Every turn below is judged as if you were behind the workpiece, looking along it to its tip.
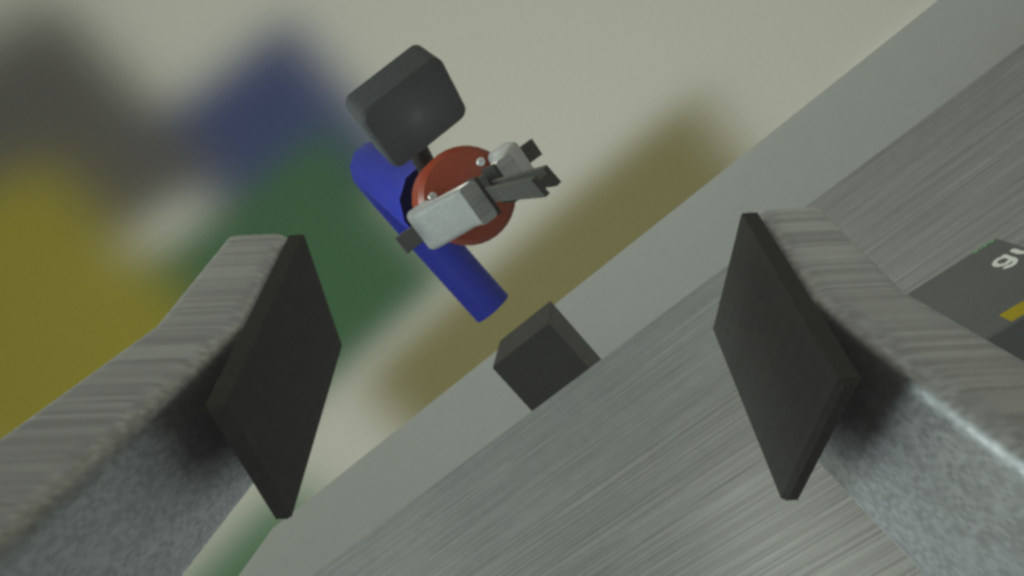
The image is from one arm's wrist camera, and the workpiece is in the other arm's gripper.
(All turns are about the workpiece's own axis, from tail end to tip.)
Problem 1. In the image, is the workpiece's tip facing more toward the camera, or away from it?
toward
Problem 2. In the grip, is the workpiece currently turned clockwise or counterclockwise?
clockwise
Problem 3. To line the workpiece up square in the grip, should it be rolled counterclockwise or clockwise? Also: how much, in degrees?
7 degrees counterclockwise
